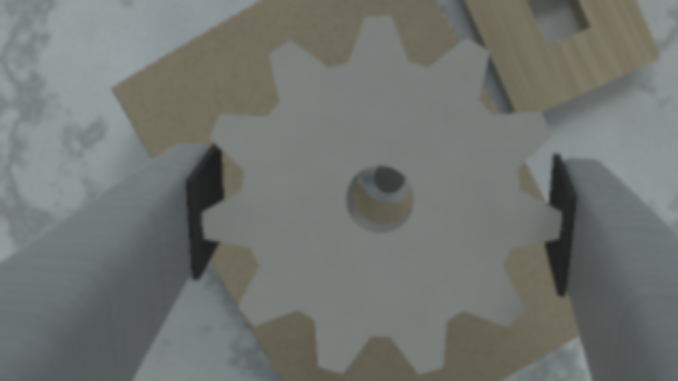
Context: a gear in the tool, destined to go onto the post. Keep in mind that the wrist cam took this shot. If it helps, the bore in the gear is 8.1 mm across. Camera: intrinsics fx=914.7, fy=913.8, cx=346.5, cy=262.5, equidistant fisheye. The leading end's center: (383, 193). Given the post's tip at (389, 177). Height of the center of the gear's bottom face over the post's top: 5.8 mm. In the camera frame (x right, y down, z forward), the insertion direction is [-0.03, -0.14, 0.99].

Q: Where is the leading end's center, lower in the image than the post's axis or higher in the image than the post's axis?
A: Lower

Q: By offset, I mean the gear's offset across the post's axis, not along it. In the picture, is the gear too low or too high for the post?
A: It's too low in the picture.

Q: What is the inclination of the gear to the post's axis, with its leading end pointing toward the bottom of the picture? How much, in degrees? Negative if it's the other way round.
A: -0.1

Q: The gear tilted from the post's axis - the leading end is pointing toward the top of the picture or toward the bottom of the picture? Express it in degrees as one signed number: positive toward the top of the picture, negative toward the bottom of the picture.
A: 0.1

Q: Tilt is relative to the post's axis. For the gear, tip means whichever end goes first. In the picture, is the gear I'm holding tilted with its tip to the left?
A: No

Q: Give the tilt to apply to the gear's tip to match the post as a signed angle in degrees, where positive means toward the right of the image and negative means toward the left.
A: -6.7°

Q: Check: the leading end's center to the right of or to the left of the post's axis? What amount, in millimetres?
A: Left, 1.2 mm

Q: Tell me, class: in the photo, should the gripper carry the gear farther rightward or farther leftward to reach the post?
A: It should carry it farther rightward.

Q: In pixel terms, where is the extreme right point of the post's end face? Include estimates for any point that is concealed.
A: (405, 177)

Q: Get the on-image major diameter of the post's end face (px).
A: 32 px

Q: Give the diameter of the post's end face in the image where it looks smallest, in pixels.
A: 32 px

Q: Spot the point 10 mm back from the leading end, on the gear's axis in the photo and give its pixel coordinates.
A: (380, 198)

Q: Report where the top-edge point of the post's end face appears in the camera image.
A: (389, 161)

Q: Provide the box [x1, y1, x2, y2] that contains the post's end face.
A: [373, 161, 405, 193]

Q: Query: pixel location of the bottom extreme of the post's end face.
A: (389, 193)

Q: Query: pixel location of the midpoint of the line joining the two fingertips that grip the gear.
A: (385, 192)

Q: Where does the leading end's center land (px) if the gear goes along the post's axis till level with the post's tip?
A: (380, 191)
